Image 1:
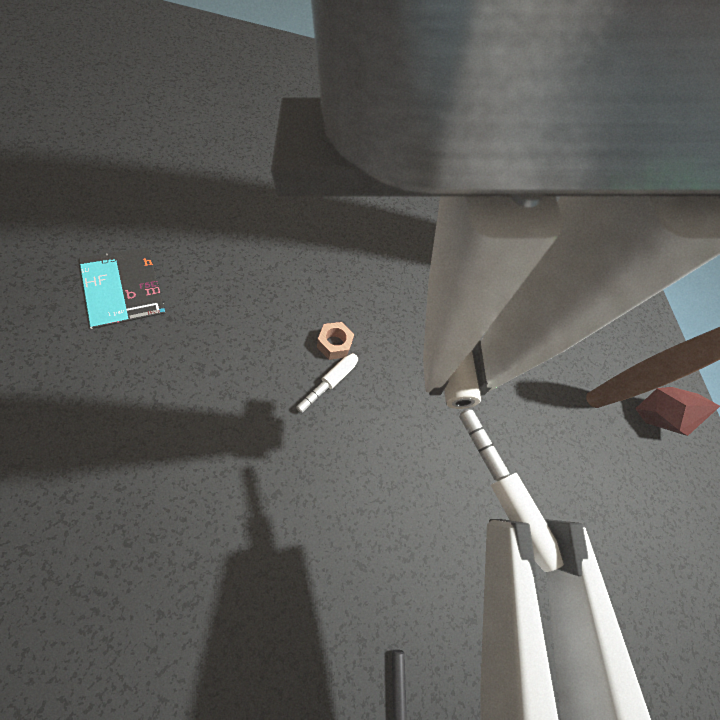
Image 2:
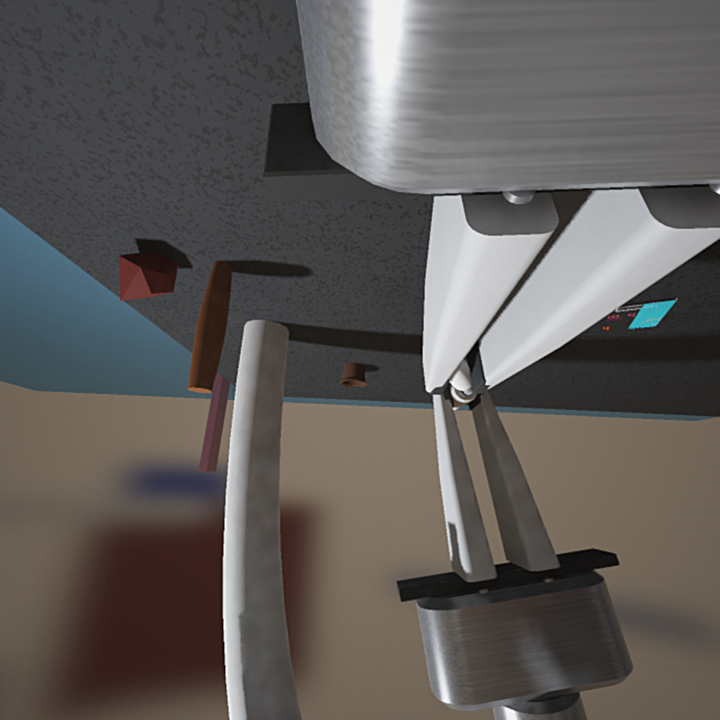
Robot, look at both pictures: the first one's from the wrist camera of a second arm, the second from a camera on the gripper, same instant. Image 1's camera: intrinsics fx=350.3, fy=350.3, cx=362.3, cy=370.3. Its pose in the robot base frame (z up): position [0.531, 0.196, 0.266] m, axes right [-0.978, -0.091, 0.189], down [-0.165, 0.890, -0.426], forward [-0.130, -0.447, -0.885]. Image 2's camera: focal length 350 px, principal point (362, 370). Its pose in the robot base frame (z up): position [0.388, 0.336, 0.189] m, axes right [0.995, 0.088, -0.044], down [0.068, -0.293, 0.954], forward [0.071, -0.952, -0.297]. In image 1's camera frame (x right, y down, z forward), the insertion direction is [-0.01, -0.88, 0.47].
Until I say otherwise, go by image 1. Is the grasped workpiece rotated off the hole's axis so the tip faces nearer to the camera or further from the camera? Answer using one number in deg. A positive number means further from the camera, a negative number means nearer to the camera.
-9
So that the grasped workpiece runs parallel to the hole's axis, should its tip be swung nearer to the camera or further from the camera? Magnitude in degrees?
9° further
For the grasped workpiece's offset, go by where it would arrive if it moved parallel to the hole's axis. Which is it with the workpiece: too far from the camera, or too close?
Too close to the camera, 1.2 mm.
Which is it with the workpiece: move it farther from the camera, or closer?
Move it farther from the camera, 1.2 mm.
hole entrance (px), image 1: (463, 402)
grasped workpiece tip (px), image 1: (464, 411)
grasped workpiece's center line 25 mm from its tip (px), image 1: (496, 466)
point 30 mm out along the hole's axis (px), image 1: (474, 473)
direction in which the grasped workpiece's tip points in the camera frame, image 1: [-0.38, -0.83, 0.41]
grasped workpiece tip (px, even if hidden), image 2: (468, 389)
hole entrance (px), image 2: (465, 389)
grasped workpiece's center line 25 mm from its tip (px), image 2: (463, 381)
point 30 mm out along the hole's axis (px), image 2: (481, 377)
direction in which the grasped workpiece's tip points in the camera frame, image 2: [0.38, 0.22, 0.90]
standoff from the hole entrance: 4.5 mm
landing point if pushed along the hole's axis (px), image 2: (466, 391)
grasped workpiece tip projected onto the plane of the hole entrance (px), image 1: (463, 401)
